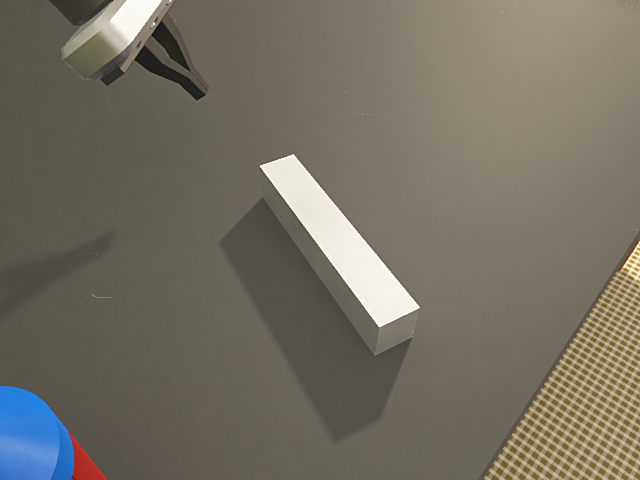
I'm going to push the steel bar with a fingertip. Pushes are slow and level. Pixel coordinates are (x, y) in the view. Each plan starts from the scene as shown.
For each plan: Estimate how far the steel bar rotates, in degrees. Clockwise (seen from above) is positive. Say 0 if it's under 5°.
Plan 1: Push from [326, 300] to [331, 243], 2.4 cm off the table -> -10
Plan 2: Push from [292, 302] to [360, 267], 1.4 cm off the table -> -18
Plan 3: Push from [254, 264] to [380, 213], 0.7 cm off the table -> 45
